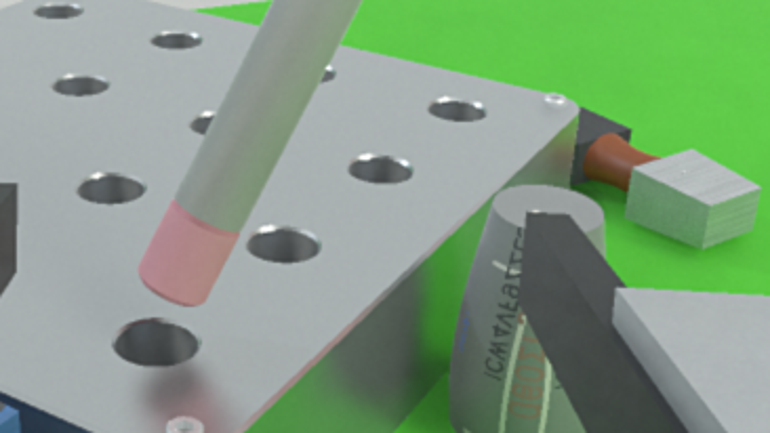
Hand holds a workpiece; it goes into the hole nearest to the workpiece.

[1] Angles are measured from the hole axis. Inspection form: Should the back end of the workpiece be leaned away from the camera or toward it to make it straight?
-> The back end should be leaned 9° toward the camera.

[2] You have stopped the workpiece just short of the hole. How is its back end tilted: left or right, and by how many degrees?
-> Right, 25°

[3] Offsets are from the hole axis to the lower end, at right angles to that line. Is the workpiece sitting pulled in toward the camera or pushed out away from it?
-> Pushed out away from the camera, 1.2 mm.

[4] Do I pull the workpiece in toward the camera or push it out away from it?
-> Pull it in toward the camera, 1.2 mm.

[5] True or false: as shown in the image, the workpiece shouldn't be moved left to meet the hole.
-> False

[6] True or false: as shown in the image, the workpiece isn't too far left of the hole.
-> True

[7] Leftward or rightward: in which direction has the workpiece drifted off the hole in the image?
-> Rightward
